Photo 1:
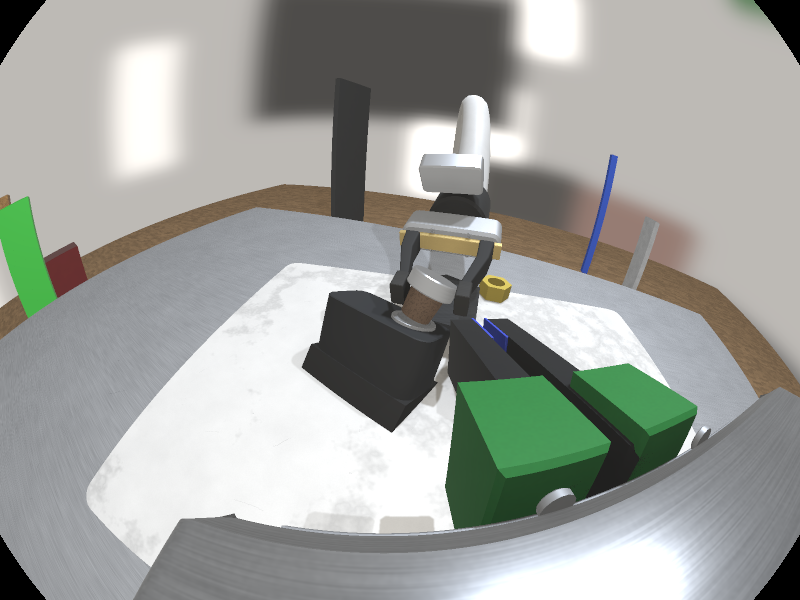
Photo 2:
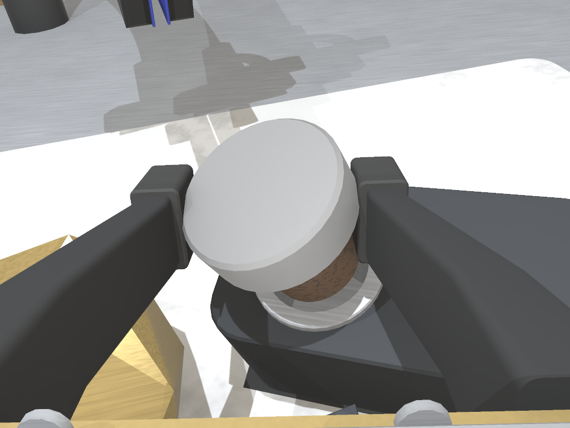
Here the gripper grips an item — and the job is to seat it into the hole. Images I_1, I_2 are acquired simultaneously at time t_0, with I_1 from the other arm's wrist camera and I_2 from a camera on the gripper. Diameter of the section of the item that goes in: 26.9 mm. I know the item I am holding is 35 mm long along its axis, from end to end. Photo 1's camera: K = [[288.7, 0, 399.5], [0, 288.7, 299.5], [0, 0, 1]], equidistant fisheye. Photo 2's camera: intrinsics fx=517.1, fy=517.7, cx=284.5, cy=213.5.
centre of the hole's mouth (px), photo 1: (414, 319)
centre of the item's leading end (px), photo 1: (415, 315)
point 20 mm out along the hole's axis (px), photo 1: (421, 294)
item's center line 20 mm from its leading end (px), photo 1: (427, 293)
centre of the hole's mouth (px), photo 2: (316, 263)
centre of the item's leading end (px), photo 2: (315, 258)
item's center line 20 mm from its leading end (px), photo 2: (284, 220)
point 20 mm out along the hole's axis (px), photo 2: (302, 223)
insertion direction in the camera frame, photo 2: [0.21, 0.54, 0.81]
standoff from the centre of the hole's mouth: 3 mm
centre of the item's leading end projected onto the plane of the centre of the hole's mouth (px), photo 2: (316, 263)
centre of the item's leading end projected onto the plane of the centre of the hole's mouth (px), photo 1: (414, 319)
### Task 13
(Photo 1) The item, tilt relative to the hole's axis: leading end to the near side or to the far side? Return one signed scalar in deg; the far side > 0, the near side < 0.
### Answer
2
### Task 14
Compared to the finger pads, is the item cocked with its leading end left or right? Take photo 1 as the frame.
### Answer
left
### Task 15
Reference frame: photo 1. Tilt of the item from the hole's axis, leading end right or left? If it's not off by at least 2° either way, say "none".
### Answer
left
